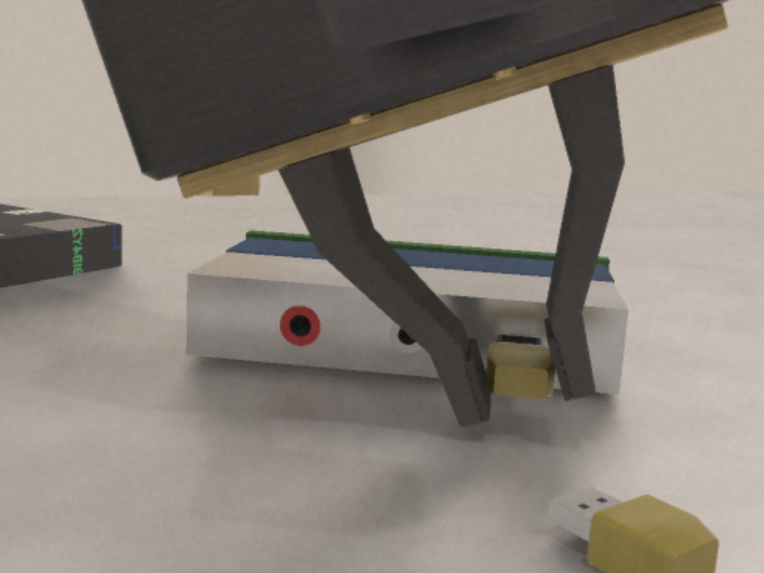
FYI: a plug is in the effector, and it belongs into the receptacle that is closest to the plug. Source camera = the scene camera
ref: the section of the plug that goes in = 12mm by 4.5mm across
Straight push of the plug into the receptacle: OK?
Yes. It's lined up and straight, so push it straight in.
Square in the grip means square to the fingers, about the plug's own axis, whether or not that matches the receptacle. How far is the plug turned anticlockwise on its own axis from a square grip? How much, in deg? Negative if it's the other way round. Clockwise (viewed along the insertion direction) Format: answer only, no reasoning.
-21
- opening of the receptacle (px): (518, 344)
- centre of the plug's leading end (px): (519, 350)
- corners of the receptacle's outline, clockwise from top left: (497, 334), (541, 337), (540, 355), (495, 351)
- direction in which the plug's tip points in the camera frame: [0.13, -0.18, 0.97]
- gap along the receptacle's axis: 7 mm
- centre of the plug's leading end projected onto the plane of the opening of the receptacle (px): (519, 344)
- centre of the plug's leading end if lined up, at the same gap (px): (518, 350)
